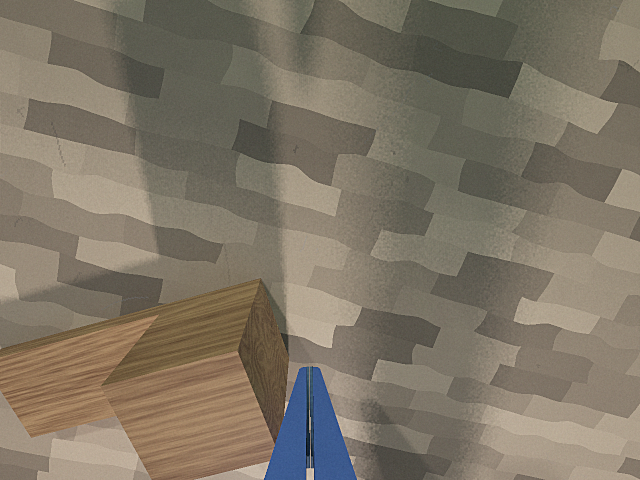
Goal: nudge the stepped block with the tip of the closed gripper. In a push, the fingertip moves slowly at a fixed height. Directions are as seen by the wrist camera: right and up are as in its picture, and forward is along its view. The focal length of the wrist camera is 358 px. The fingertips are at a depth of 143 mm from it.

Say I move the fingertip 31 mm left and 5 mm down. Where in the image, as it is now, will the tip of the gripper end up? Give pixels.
(231, 383)

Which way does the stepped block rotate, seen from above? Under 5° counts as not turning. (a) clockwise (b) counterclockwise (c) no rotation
c

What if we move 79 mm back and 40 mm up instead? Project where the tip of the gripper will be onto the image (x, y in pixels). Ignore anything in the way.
(297, 311)

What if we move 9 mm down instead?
(309, 394)

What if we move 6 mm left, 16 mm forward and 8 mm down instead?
(297, 377)

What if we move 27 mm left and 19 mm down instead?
(242, 420)

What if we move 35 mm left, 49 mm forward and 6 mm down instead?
(247, 350)

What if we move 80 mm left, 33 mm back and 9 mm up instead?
(46, 380)
